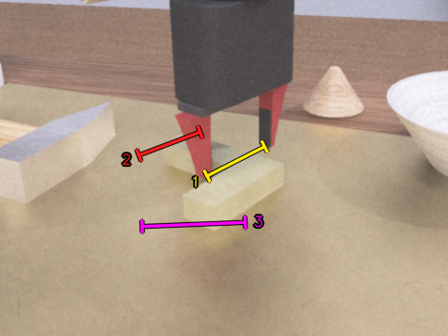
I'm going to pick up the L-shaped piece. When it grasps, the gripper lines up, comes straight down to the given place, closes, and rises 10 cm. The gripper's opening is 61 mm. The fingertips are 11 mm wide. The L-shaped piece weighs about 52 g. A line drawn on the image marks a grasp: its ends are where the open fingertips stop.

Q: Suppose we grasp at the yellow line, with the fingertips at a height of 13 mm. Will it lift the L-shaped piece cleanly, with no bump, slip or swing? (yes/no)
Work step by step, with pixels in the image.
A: Open fingertips: [207, 176] and [264, 146]
Way in: clear.
The fingers overlap it by 4 mm from their tips.
Width at the pads: 25 mm
Once gripped, the pads press on it head-on.
Weight: about 52 g
Center of mass: [221, 174], 13 mm horizontally from the middle of where it's gripped
The pads can hold that.
Answer: yes
